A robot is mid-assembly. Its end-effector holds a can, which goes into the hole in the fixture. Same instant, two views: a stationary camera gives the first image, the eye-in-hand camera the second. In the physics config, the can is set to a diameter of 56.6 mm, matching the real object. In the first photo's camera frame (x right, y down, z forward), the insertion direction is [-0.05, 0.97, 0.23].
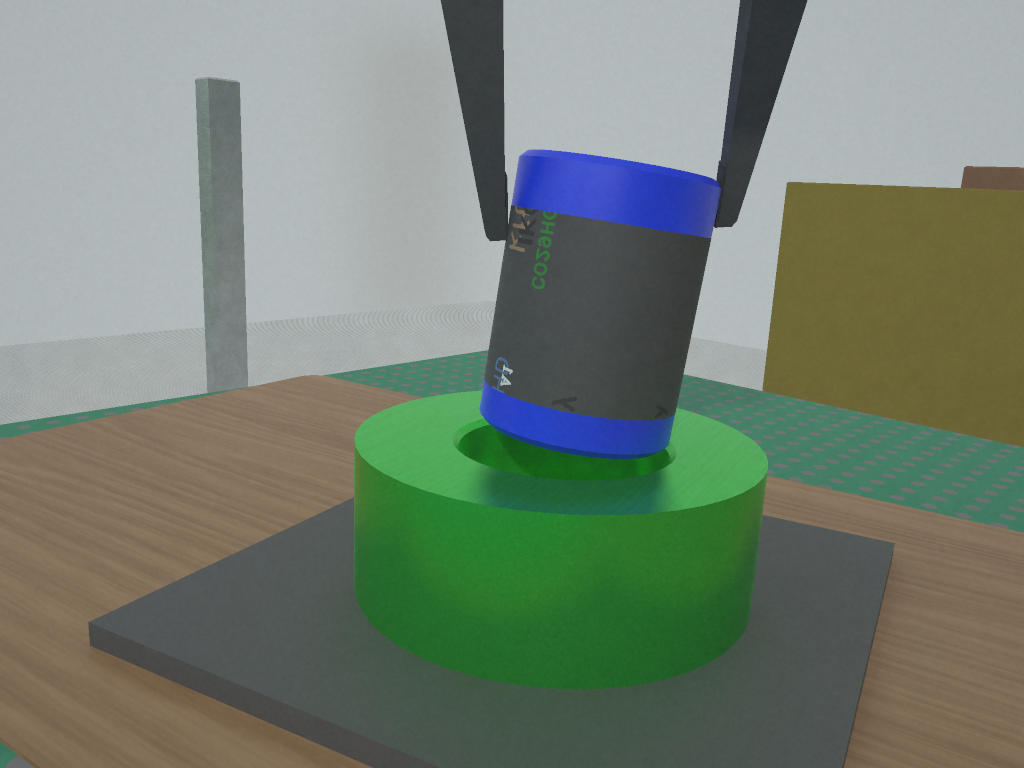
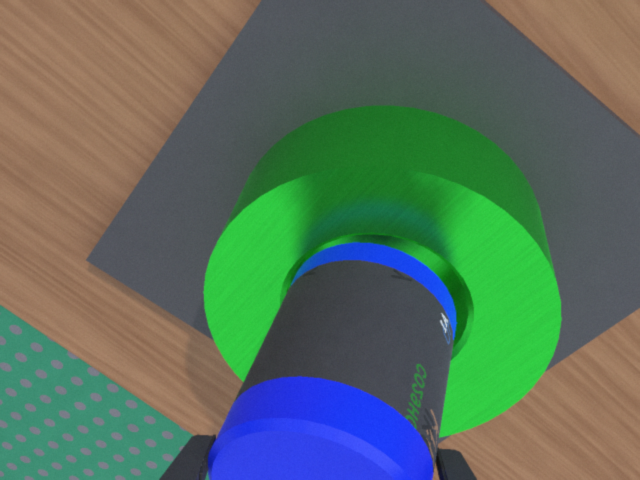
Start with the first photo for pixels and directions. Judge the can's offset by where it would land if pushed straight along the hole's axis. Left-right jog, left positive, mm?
2.4 mm
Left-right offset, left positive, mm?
-2.4 mm
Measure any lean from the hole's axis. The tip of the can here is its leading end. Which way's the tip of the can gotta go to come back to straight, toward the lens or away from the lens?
Away
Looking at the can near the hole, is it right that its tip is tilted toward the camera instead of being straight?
Yes
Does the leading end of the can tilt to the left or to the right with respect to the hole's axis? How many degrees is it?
Left, 6°
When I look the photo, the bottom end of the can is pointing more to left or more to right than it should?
left
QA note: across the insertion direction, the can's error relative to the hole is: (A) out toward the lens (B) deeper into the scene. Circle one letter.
A
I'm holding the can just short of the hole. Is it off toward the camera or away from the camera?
It's off toward the camera.
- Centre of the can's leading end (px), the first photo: (572, 429)
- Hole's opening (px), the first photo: (564, 442)
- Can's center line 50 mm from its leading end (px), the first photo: (603, 261)
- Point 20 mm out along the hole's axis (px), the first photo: (568, 378)
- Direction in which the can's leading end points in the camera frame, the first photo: [-0.16, 0.97, 0.21]
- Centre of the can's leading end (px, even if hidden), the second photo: (371, 309)
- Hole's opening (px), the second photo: (374, 313)
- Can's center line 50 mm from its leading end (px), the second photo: (336, 422)
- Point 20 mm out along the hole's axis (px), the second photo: (370, 353)
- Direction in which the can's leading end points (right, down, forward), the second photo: [0.26, -0.55, 0.79]
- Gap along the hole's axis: 6.0 mm
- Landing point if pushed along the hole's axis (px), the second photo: (373, 297)
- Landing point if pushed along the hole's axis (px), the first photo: (571, 449)
